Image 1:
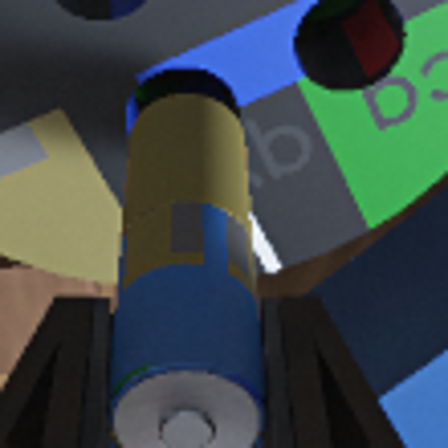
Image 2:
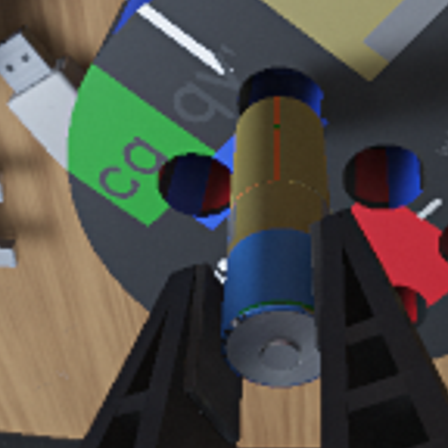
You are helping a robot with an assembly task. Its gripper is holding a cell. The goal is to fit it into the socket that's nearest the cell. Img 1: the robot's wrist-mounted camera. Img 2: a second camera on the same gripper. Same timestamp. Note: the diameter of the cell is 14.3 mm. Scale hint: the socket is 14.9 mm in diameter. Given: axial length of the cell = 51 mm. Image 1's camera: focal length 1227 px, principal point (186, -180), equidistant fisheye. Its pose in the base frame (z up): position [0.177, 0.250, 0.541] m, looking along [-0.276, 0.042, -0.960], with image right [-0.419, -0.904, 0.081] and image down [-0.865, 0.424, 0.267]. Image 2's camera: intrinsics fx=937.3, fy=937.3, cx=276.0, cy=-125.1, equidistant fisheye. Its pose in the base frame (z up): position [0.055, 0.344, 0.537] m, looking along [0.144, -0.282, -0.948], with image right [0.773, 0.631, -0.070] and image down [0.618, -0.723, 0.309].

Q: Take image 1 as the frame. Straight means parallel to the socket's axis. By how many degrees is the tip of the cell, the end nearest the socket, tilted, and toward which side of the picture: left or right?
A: 5° to the right
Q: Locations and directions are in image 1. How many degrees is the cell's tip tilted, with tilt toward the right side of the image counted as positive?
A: 5°
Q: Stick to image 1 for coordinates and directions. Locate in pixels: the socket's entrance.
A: (182, 117)
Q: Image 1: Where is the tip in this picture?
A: (186, 142)
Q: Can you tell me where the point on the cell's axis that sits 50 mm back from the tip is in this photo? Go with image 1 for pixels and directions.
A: (186, 423)
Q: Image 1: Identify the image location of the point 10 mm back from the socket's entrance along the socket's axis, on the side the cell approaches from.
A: (188, 156)
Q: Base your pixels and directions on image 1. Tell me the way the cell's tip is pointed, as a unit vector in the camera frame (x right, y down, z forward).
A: [0.00, -0.27, 0.96]
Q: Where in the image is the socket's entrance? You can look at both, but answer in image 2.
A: (280, 104)
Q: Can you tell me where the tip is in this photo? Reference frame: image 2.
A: (279, 133)
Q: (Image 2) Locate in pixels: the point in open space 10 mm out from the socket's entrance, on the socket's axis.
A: (276, 137)
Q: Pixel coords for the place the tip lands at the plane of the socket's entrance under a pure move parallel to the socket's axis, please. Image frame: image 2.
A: (282, 108)
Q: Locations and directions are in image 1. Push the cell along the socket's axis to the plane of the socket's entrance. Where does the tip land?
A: (181, 111)
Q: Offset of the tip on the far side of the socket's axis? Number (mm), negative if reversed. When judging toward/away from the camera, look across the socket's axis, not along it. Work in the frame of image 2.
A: 0.6
